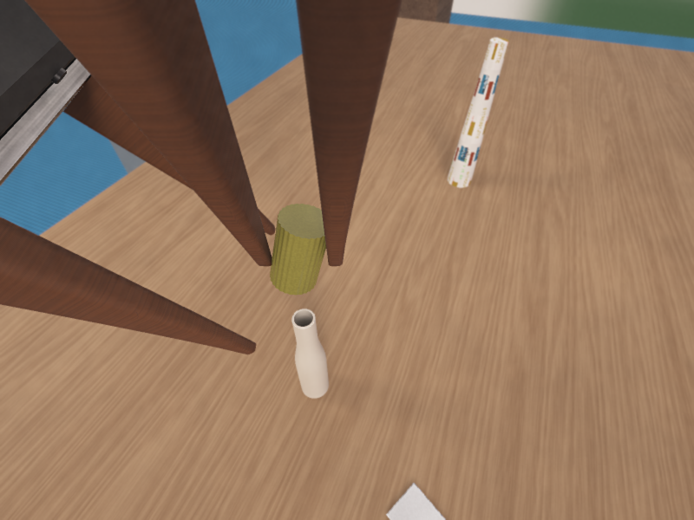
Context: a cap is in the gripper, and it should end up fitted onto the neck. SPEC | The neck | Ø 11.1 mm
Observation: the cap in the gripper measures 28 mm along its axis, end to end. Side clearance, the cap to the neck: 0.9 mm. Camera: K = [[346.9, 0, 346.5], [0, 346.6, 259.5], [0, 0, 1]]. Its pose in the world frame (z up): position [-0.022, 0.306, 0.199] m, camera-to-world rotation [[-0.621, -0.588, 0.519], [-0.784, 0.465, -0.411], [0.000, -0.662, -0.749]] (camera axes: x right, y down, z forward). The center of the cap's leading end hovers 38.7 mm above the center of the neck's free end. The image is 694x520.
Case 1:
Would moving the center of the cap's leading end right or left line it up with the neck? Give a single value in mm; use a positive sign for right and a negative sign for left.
1.0
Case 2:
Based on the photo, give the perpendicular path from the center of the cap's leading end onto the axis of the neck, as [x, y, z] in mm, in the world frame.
[4.6, -3.3, 0.0]
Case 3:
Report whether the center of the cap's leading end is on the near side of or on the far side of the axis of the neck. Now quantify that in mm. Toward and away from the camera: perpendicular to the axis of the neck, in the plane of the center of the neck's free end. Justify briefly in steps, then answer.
Bottom at [293, 276], neck at [303, 318]
Gap along the axis ≈ 38.7 mm
Pushed straight on, it lands at [303, 328]
Its miss has a component of 10.2 px to the near side
Scale that way ≈ 1.83 px/mm
Offset = 10.2 / 1.83 = 5.6 mm
So: Near side, 5.6 mm
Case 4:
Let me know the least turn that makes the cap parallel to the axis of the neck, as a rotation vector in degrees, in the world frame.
[-14, 5, 0]
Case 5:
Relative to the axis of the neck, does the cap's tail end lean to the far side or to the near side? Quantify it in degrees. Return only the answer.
Far side, 1 degree
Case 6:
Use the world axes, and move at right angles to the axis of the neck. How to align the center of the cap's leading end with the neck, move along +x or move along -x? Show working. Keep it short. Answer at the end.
Move right ≈ 1.0 mm, along [-0.42, -0.91, 0.00]
Move to the far side ≈ 5.6 mm, along [0.91, -0.42, 0.00]
x: 1.0 × -0.42 + 5.6 × 0.91 = 4.7 mm
So: +x
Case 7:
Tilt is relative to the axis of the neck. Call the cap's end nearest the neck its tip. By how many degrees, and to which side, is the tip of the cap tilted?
15° to the left
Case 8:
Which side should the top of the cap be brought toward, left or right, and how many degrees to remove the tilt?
Left, 15°
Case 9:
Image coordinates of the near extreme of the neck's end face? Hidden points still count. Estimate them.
[305, 328]
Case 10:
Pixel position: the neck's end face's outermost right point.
[315, 316]
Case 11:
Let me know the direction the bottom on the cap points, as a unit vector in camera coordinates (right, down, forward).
[-0.24, 0.69, 0.68]
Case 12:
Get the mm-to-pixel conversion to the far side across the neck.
1.8
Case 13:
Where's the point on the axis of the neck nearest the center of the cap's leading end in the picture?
[294, 265]
